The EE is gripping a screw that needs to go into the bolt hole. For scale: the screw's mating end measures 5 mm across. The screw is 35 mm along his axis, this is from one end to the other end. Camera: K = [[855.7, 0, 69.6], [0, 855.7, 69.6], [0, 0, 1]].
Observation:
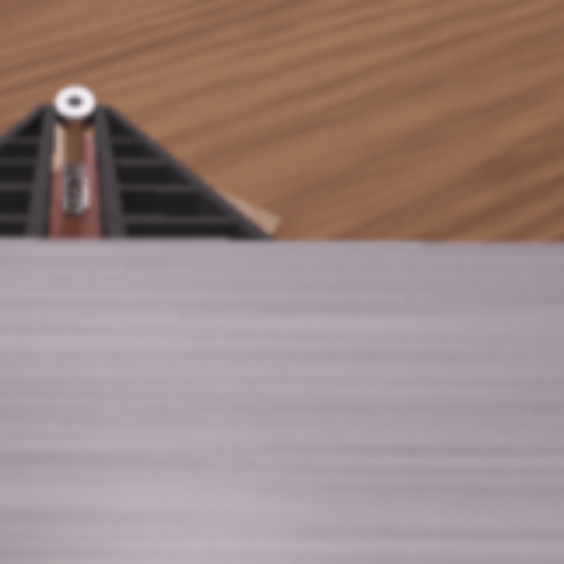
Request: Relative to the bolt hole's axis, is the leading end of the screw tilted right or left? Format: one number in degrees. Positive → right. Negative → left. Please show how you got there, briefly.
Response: Leading end at [74, 206]
30 mm back along its center line: [75, 118]
If it were straight, that would be at [75, 118]
The difference has a component of 0.3 px left
At about 4.96 px/mm, that's 0.3 / 4.96 = 0.1 mm
Its upper end leans asin(0.1 / 30) = 0° that way
Answer: 0
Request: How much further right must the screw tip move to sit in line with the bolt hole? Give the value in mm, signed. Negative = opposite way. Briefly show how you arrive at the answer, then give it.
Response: Leading end at [74, 206], bolt hole at [73, 206]
Gap along the axis ≈ 1.0 mm
Pushed straight in, it lands at [74, 209]
Its miss has a component of 0.5 px right
Scale that way ≈ 4.39 px/mm
Offset = 0.5 / 4.39 = 0.1 mm
Answer: -0.1
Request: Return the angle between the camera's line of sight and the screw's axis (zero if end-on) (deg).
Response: 36
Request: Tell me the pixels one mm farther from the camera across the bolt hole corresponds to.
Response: 3.6
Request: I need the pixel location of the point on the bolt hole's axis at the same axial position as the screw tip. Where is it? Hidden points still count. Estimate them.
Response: [73, 203]
